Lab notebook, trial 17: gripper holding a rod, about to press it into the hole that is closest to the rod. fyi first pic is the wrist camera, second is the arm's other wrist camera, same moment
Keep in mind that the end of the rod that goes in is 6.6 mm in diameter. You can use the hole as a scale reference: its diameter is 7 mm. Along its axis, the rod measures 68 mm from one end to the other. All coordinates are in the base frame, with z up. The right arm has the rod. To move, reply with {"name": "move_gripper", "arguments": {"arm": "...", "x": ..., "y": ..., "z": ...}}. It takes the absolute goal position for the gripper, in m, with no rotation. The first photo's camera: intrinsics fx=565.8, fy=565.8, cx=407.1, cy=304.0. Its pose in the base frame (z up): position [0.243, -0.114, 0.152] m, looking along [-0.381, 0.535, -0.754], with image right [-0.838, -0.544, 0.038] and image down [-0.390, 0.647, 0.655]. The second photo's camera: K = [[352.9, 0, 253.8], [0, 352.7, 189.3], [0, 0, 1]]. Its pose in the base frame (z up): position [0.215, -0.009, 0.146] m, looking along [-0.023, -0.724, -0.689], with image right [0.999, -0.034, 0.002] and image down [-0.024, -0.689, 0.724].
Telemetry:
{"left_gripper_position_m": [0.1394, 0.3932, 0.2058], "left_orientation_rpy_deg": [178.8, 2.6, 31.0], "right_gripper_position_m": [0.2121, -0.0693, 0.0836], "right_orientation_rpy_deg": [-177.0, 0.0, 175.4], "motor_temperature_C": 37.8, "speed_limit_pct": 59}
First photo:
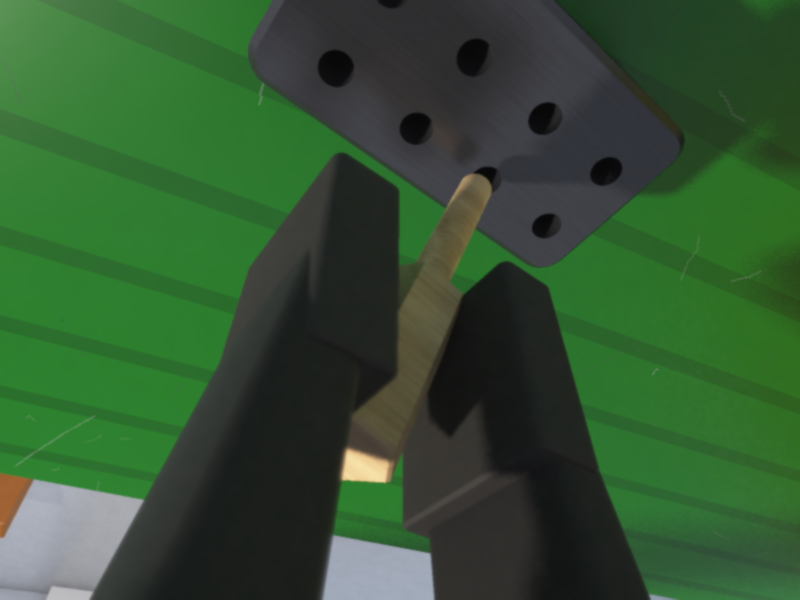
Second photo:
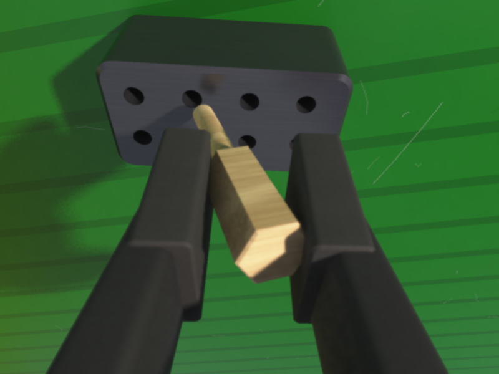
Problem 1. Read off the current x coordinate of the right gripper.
0.2121

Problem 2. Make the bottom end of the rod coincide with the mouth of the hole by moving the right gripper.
{"name": "move_gripper", "arguments": {"arm": "right", "x": 0.2076, "y": -0.0687, "z": 0.0754}}
